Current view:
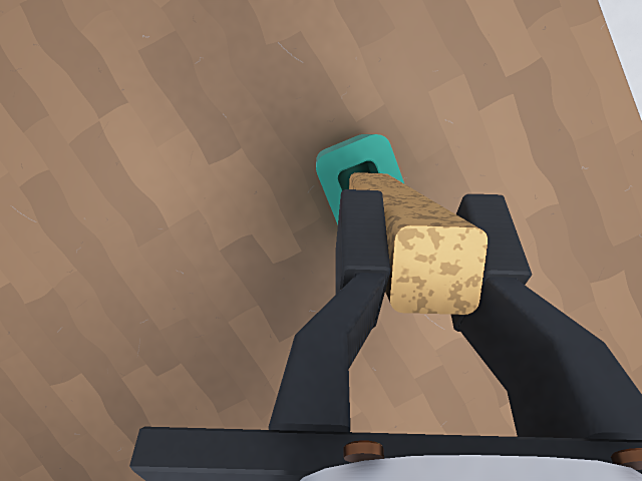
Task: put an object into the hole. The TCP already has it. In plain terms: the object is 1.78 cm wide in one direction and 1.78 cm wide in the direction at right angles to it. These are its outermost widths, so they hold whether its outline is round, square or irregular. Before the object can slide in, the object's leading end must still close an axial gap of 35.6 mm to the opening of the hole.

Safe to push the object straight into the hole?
No. Twist the object 24° counterclockwise, as seen from its tail end. Then push it straight in.

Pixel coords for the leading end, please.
(369, 194)

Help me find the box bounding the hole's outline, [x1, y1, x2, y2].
[335, 158, 387, 210]

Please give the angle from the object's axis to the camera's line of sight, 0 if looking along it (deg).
11°

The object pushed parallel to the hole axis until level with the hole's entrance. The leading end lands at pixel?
(361, 184)
